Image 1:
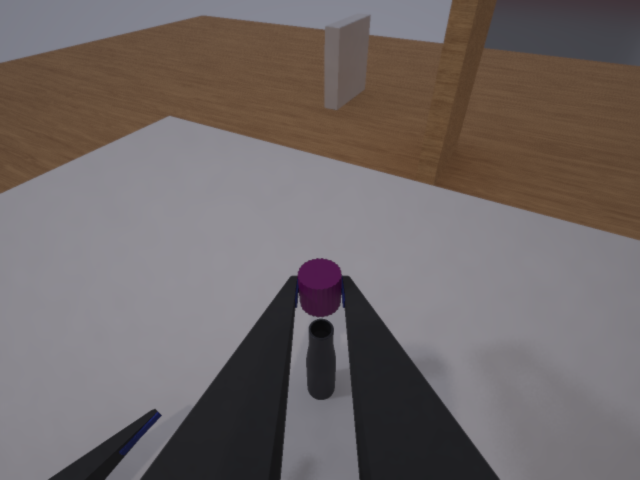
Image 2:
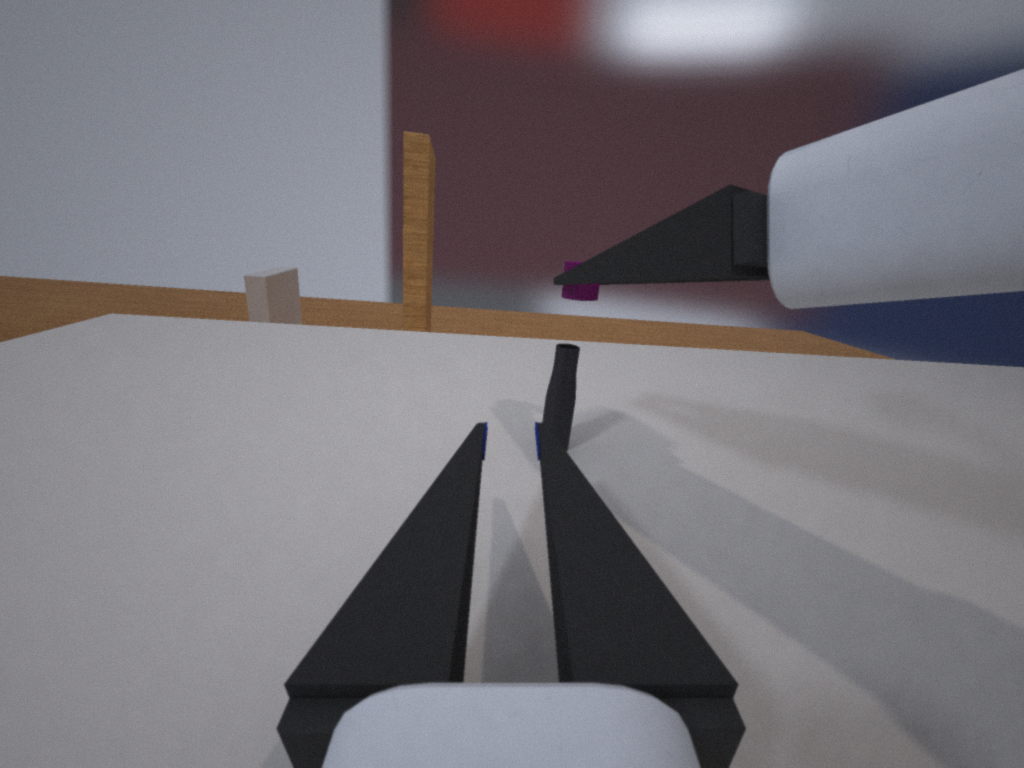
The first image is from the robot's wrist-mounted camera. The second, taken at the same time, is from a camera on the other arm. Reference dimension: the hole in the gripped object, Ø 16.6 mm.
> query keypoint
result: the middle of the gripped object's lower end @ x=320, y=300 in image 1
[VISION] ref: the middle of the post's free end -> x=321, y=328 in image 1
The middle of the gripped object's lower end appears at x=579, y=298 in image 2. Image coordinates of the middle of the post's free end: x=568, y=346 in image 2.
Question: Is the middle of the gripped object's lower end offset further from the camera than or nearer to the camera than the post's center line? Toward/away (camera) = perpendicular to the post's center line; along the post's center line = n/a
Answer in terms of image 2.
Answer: nearer

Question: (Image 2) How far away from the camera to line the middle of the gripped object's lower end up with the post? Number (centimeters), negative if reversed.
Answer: 0.31

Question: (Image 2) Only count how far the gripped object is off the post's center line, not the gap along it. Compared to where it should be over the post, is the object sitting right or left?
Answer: right

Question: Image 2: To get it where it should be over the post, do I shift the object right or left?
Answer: left
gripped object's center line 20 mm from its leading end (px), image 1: x=319, y=274
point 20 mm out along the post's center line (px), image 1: x=321, y=308
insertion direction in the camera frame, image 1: [0.00, 0.75, 0.66]
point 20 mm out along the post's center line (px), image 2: x=572, y=316
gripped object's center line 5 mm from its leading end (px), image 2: x=580, y=290
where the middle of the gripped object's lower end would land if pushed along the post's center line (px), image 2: x=572, y=348
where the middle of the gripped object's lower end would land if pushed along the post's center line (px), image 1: x=320, y=334

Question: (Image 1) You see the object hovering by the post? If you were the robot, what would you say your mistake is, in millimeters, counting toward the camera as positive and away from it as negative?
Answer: +4.1 mm

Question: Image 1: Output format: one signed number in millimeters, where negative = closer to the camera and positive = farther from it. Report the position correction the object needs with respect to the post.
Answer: 4.1
